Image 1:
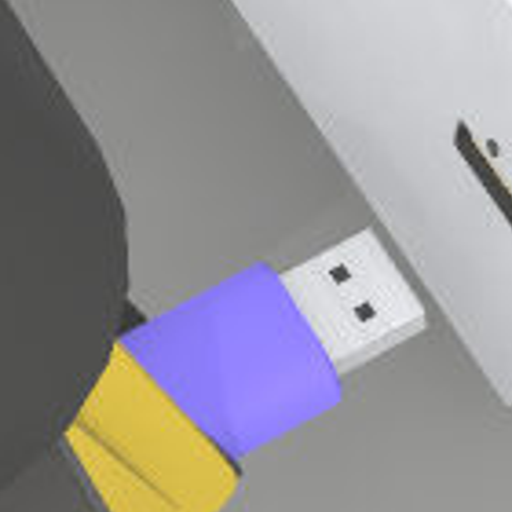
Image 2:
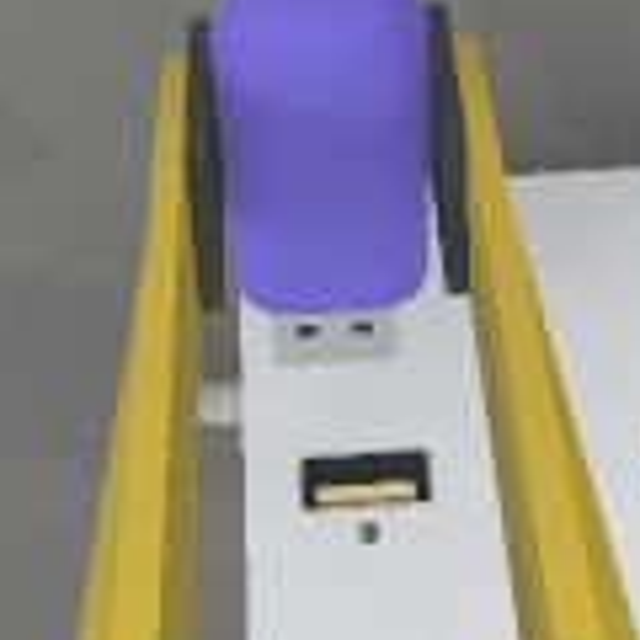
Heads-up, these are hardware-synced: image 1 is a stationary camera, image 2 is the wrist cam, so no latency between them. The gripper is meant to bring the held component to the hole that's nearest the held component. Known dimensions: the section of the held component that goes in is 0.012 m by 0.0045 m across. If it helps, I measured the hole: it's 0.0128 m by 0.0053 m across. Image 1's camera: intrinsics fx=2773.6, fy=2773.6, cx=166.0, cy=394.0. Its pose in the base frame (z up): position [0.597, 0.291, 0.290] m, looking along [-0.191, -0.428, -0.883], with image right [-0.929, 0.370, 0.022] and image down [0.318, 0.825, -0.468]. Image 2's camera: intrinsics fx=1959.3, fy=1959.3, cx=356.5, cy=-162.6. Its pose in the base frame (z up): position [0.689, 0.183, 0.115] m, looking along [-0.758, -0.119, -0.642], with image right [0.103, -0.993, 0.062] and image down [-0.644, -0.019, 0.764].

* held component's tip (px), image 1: (398, 277)
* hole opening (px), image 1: (488, 175)
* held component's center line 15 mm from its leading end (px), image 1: (279, 342)
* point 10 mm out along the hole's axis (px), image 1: (408, 212)
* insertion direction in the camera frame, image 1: [0.88, -0.42, 0.24]
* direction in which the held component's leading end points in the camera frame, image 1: [0.87, -0.48, 0.11]
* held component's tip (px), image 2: (335, 344)
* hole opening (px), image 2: (365, 479)
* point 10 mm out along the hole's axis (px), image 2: (364, 438)
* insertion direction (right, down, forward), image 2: [0.02, 0.64, 0.77]
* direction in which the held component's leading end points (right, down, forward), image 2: [0.02, 0.75, 0.66]
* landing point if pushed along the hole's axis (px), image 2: (338, 393)
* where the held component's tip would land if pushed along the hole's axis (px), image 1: (488, 234)
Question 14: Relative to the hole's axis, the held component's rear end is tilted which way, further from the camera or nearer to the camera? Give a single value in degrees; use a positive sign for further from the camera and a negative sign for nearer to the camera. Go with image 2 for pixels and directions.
8
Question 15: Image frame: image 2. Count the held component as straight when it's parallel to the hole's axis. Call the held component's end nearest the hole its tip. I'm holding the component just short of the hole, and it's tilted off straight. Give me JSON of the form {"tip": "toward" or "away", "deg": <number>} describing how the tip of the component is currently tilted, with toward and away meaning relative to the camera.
{"tip": "toward", "deg": 8}
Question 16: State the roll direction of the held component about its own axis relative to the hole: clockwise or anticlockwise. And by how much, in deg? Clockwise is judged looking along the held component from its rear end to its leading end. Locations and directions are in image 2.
0 deg
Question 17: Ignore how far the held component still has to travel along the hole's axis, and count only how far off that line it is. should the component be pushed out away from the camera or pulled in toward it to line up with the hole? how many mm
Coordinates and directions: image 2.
pulled in toward the camera, 9.2 mm
